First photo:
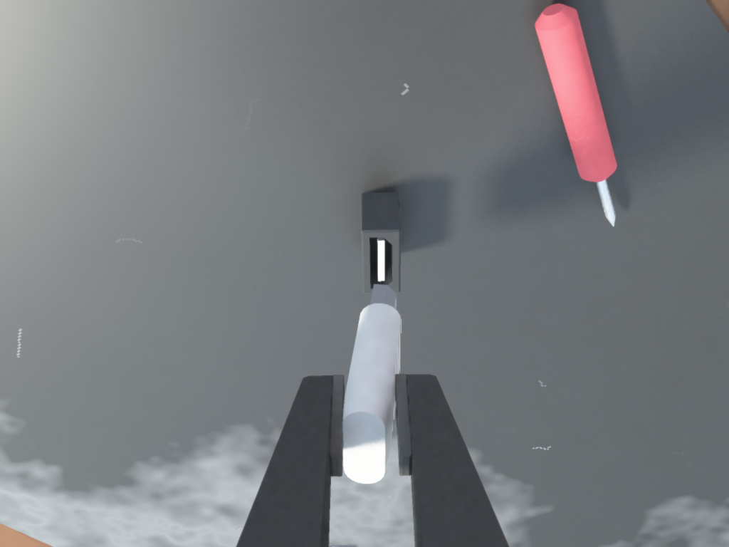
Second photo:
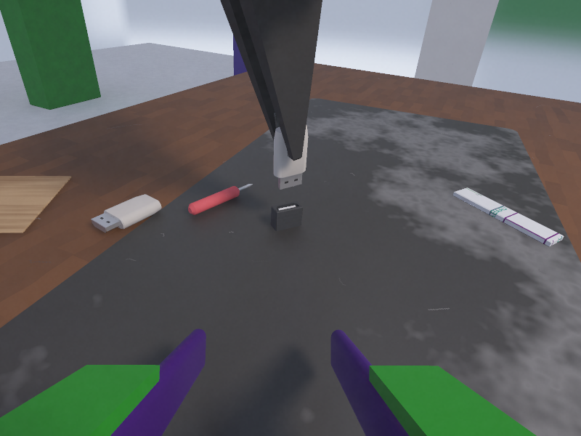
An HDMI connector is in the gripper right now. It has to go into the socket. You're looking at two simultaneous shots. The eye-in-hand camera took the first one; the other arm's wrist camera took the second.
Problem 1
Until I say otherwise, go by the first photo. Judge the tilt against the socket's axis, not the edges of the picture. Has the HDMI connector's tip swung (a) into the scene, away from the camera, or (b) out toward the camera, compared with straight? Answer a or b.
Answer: a

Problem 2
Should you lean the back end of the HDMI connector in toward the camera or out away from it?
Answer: away

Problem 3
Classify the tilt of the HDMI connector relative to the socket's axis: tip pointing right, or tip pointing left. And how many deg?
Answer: right, 6.8 deg

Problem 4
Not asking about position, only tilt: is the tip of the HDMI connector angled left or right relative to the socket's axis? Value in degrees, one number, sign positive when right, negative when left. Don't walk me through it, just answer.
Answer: 6.8

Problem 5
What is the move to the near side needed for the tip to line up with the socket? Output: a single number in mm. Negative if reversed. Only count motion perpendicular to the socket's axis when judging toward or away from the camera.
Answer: 0.7

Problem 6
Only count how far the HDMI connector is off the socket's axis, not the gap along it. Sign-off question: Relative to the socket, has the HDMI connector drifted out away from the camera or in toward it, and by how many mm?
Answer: Out away from the camera, 0.7 mm
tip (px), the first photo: (385, 311)
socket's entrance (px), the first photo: (381, 263)
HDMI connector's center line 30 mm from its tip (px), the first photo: (368, 420)
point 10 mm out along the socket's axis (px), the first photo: (382, 295)
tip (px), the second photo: (289, 185)
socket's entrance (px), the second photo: (287, 206)
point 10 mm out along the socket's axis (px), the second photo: (288, 191)
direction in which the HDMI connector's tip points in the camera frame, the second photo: [-0.03, 0.75, 0.66]
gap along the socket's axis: 14.1 mm
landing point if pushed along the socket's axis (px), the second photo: (287, 205)
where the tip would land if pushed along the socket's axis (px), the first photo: (383, 266)

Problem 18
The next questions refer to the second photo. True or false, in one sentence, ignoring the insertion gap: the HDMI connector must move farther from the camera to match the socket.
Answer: False, it must not move farther from the camera.

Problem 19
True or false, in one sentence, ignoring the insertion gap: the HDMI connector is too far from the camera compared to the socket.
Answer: True, it is too far from the camera.

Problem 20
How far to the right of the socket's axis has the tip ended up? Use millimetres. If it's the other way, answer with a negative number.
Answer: 0.4
